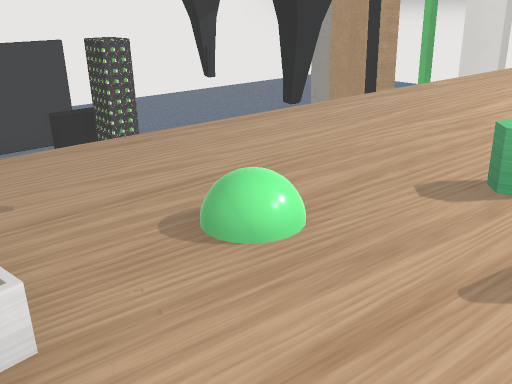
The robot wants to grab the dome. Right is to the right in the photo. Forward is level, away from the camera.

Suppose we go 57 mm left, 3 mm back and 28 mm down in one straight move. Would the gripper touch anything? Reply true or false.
false
